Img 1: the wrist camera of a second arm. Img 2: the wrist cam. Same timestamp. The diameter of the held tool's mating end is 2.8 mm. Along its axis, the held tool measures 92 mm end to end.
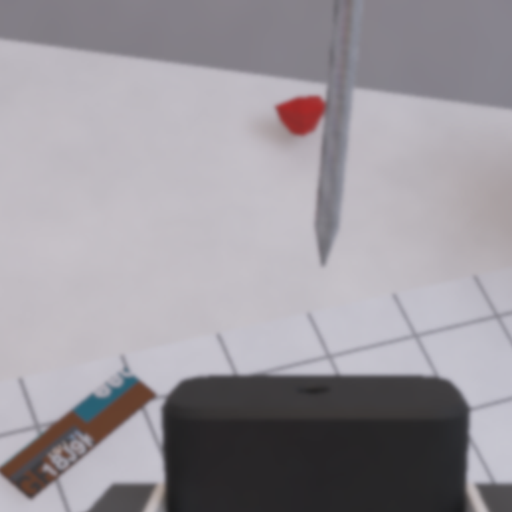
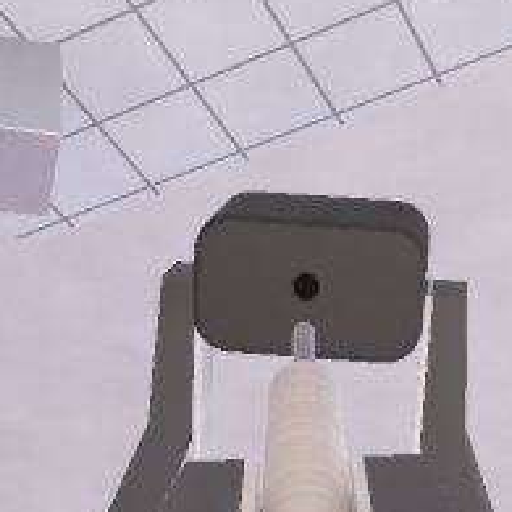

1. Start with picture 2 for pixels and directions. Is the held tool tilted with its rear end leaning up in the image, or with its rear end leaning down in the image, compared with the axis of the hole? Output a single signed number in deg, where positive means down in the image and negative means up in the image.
0
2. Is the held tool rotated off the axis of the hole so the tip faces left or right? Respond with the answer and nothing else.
left
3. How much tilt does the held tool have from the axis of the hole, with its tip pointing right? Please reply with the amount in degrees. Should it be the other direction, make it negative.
-6
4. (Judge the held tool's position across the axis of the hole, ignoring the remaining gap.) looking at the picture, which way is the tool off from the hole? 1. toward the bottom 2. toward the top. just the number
1
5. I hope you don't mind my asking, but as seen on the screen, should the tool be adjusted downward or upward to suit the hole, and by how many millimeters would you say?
Upward, 2 mm
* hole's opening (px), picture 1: (312, 389)
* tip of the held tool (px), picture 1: (322, 267)
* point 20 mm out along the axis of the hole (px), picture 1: (312, 204)
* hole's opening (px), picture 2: (305, 287)
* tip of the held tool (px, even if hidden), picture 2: (303, 324)
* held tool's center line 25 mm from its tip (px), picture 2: (304, 372)
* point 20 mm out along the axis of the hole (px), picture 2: (291, 317)
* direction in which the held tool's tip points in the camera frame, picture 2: [0.00, -0.41, 0.91]
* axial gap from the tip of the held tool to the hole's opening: 14 mm
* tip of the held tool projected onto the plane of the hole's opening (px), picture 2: (312, 303)
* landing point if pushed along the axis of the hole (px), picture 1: (322, 393)
